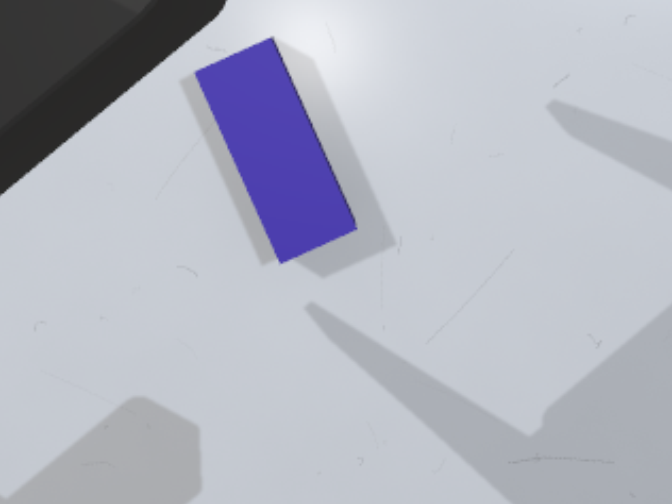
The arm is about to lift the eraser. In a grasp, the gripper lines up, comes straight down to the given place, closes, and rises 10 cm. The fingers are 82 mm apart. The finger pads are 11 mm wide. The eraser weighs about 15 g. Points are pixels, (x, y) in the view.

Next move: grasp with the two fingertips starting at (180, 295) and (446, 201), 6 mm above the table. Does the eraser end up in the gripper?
Yes
